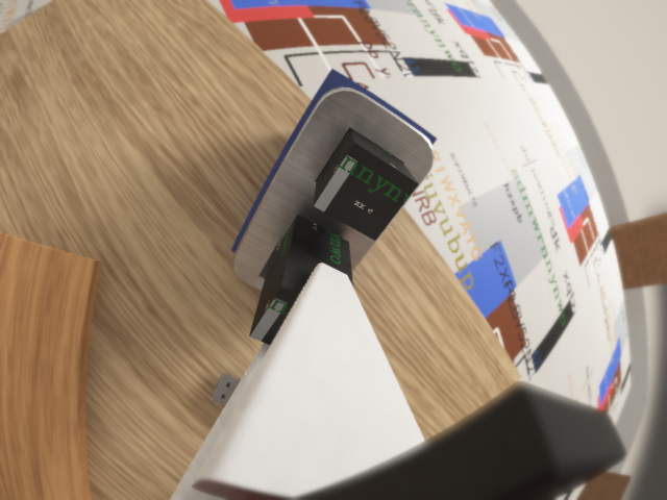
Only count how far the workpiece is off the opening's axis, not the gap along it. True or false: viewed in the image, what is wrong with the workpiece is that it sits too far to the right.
True

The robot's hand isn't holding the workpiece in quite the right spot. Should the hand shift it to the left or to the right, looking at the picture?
It should shift it to the left.

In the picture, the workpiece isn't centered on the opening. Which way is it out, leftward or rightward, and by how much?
Rightward, 5 mm

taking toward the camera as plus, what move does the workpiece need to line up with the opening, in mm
-12 mm
